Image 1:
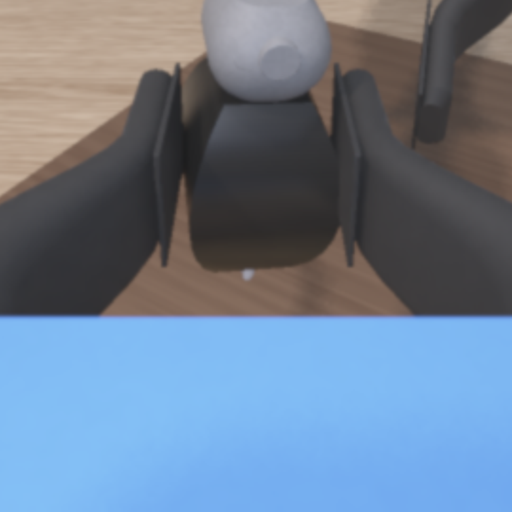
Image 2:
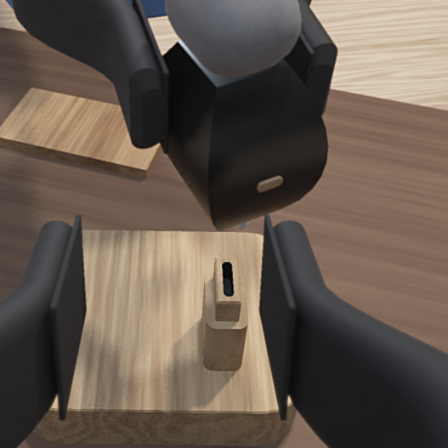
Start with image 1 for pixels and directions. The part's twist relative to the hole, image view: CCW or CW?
CCW
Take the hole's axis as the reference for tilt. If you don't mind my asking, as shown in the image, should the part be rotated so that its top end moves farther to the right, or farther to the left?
Its top end should move 4.6° farther to the left.
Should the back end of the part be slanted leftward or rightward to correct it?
It should be slanted leftward.
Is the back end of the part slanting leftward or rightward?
It slants rightward.
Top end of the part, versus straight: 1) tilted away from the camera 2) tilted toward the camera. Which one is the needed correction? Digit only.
1
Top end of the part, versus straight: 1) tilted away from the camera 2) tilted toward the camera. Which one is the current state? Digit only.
2
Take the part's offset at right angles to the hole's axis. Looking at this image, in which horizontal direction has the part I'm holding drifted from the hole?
To the right.
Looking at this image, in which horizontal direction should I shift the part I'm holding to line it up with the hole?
To the left.
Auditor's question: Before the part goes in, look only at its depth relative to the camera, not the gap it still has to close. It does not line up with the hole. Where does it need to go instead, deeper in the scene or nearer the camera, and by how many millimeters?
Nearer the camera, 6 mm
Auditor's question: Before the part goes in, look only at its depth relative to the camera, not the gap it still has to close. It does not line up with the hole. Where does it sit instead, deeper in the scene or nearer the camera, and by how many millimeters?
Deeper in the scene, 6 mm
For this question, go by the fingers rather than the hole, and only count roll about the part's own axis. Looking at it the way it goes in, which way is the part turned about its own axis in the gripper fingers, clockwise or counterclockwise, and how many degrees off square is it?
9.1° counterclockwise
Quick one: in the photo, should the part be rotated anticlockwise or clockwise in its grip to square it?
It should be rotated clockwise in its grip.
